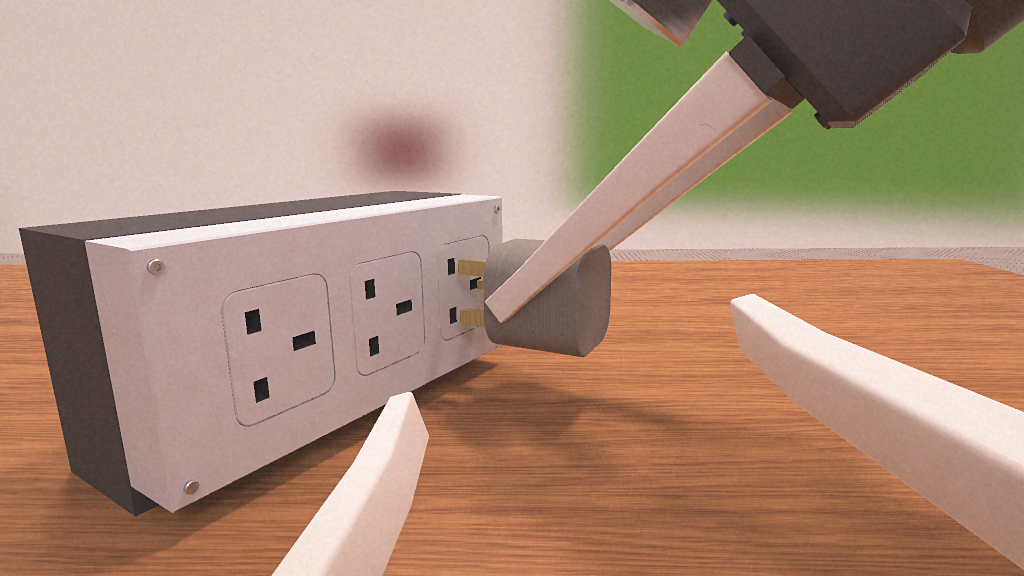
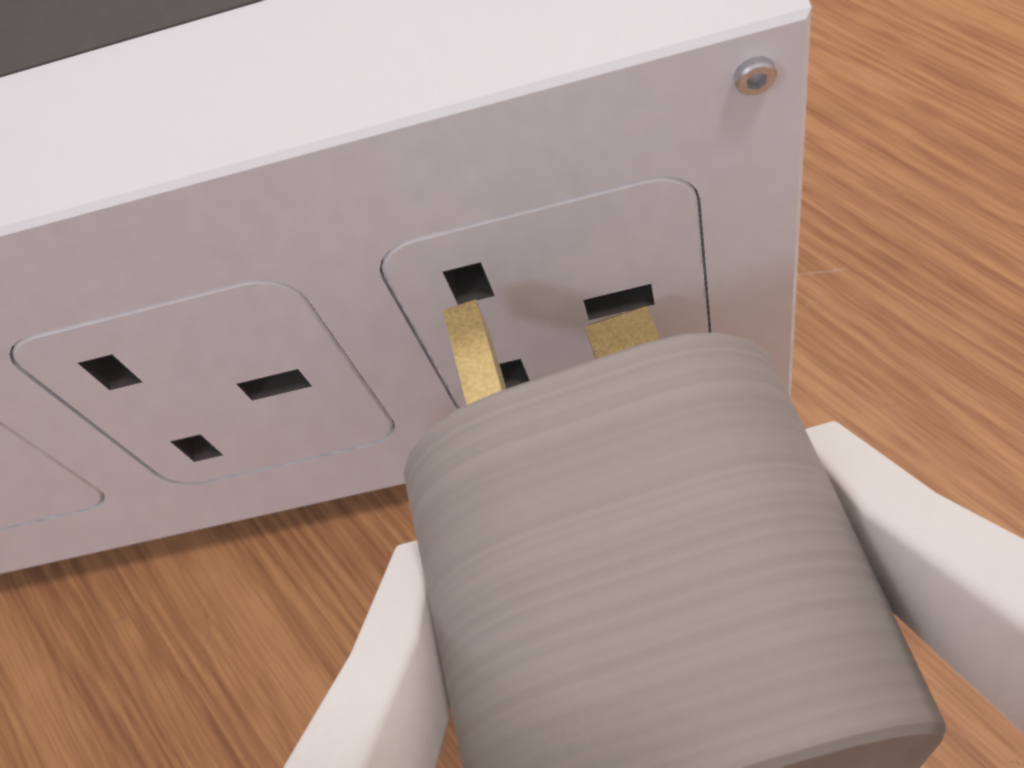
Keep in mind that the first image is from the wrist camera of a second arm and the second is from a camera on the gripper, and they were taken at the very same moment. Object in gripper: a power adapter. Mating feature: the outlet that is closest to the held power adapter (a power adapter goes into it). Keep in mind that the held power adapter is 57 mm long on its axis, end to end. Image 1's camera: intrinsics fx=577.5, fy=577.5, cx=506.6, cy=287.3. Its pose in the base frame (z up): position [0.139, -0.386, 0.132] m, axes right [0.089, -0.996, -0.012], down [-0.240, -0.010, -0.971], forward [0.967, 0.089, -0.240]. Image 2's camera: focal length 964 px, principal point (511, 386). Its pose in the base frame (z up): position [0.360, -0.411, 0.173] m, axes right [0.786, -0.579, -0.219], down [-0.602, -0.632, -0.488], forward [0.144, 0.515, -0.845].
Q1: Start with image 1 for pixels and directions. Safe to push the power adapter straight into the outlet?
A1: No. Tilt the power adapter's back end 2 degrees toward the bottom of the picture and 6 degrees to the near side, pivoting on its tip. Shift the power adapter 0.1 cm toward the bottom of the picture and 0.1 cm to the far side. Then guide it straight in.
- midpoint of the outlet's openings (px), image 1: (465, 286)
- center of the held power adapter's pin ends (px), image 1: (472, 286)
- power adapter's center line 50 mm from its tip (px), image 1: (578, 297)
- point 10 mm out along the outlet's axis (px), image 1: (483, 289)
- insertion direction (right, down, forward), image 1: [-0.83, -0.12, 0.54]
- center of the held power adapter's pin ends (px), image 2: (560, 341)
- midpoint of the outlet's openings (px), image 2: (562, 316)
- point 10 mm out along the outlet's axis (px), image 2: (575, 381)
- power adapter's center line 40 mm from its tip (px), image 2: (661, 645)
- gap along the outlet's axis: 0.4 cm
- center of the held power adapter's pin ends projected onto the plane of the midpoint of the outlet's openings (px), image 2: (554, 313)
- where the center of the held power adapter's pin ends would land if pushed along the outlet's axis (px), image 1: (464, 285)
